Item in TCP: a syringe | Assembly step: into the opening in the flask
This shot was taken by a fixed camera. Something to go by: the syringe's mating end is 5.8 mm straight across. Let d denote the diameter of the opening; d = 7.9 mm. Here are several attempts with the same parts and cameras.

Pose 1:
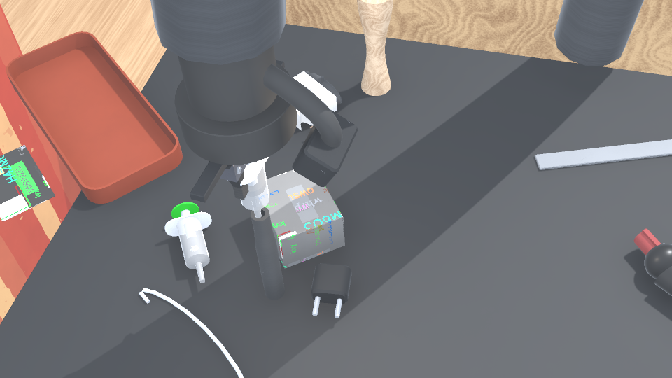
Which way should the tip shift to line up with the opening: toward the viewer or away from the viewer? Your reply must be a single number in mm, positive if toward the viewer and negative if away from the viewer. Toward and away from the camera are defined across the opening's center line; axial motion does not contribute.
-3.7
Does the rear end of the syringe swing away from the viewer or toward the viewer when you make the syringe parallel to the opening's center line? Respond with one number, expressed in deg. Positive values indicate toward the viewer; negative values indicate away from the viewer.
-3
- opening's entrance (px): (260, 213)

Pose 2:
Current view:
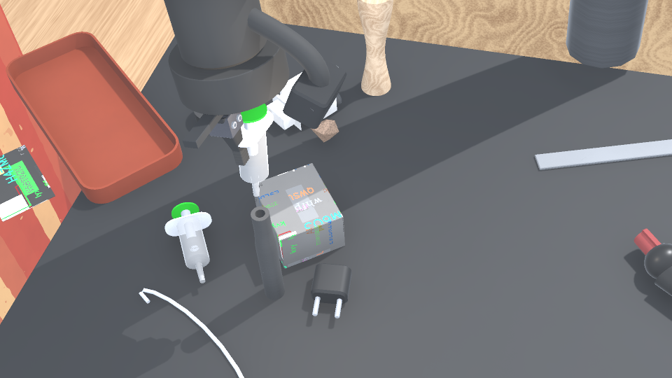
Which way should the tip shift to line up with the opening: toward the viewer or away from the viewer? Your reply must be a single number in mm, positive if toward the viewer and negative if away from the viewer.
+9.0
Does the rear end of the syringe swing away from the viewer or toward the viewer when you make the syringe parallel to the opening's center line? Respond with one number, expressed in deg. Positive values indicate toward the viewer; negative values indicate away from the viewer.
+6
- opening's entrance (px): (260, 213)
